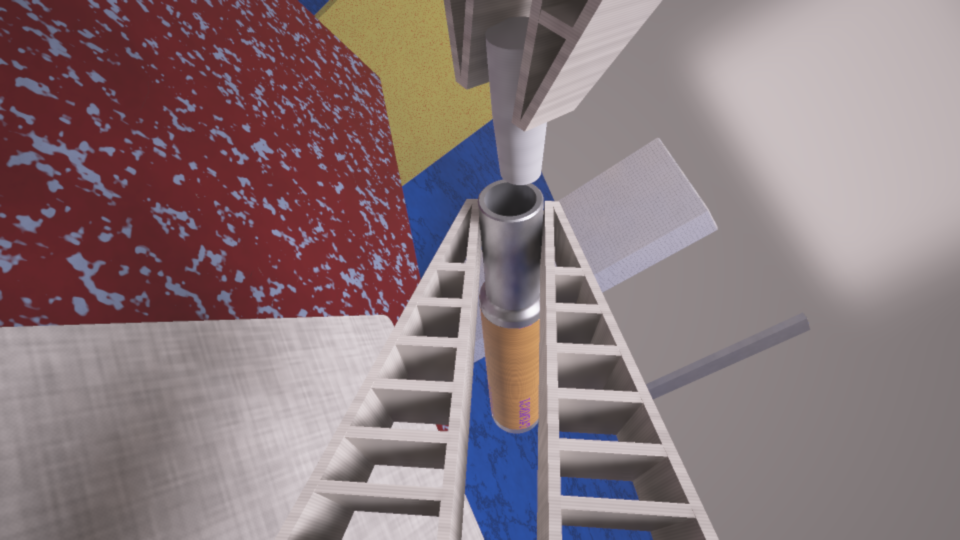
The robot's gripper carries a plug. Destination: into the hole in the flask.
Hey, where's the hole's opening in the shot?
(510, 198)

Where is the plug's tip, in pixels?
(520, 171)

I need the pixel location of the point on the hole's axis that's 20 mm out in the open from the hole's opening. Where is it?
(508, 133)

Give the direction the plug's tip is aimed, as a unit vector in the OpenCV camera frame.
[0.07, 0.63, 0.78]

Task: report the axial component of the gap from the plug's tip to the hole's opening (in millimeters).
6.1

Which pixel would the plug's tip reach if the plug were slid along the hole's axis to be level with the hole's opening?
(520, 189)

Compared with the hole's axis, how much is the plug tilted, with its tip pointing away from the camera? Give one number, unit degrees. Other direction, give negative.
+2

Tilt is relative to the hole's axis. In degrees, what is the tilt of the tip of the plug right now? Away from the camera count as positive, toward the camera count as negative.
+2°

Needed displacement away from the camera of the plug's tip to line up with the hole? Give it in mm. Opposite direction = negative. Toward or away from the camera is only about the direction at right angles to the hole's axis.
-3.6

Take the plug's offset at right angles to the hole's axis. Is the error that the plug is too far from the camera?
Yes

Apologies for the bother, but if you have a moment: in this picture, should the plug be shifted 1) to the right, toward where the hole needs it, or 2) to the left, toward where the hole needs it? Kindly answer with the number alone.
2
